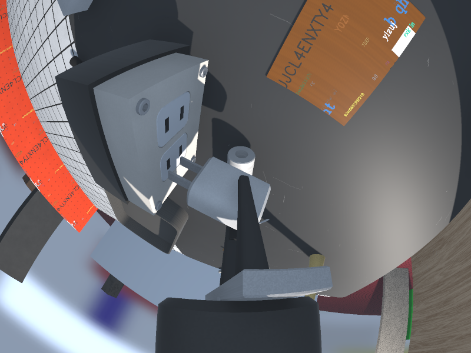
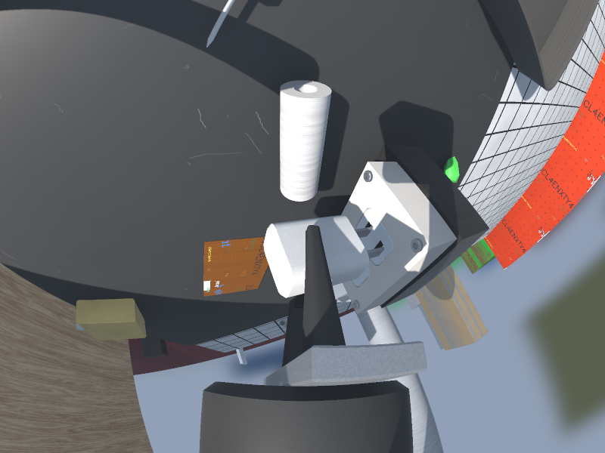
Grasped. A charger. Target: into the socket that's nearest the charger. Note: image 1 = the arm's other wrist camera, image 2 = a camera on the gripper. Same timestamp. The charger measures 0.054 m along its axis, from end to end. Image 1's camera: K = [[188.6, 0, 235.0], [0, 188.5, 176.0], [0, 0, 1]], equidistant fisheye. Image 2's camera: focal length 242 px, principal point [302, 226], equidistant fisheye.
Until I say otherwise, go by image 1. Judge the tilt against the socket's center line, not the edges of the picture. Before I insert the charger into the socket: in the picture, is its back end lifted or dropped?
Dropped
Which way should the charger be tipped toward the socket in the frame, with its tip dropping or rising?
dropping
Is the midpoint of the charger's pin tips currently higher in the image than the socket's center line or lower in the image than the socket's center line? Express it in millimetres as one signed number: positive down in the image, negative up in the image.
5.3
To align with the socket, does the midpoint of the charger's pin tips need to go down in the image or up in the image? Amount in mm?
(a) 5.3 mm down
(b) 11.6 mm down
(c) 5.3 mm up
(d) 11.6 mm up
c
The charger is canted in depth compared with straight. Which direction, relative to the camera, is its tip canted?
Toward the camera
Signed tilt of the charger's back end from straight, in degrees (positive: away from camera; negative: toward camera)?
+2°
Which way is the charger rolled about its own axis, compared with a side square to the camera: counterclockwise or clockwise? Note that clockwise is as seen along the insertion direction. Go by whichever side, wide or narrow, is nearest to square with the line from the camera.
clockwise
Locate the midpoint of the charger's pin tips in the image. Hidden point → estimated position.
[174, 167]
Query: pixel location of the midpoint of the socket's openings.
[174, 157]
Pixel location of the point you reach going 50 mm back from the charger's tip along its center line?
[253, 206]
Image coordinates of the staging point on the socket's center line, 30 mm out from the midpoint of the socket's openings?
[221, 178]
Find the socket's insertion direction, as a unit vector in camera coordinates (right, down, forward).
[-0.91, -0.41, 0.07]
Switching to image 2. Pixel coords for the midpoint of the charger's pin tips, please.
[375, 241]
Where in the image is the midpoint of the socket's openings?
[372, 237]
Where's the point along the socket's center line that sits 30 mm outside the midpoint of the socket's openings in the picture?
[324, 247]
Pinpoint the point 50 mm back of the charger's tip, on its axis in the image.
[284, 259]
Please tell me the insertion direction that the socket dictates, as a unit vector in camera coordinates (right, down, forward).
[0.91, -0.15, 0.39]
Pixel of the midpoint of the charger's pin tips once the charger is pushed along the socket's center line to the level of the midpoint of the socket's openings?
[379, 240]
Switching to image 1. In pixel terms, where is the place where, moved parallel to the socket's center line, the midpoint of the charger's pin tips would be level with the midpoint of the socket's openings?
[170, 165]
